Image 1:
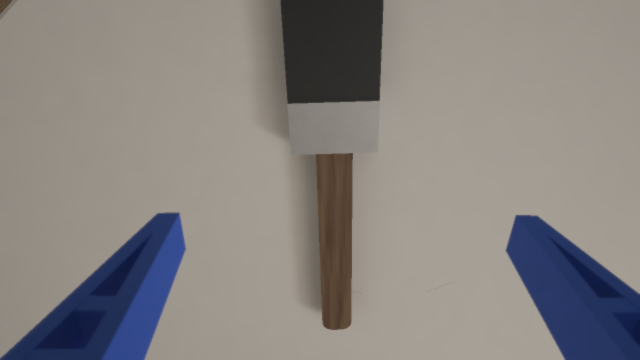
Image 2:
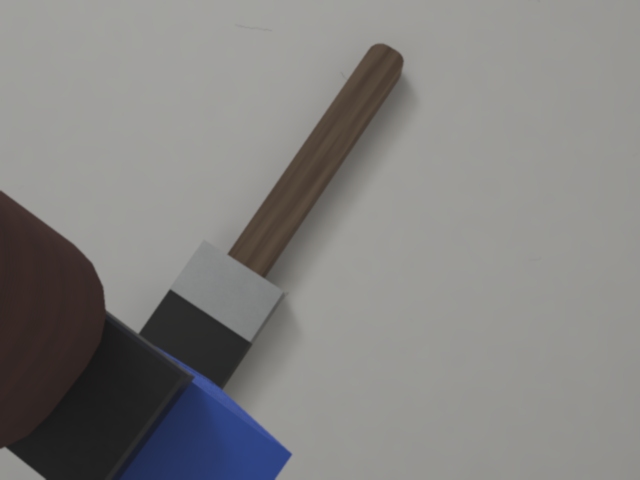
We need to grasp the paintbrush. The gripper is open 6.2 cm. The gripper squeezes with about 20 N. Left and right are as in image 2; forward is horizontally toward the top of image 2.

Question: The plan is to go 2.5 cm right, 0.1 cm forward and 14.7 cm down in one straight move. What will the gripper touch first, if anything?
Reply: The paintbrush
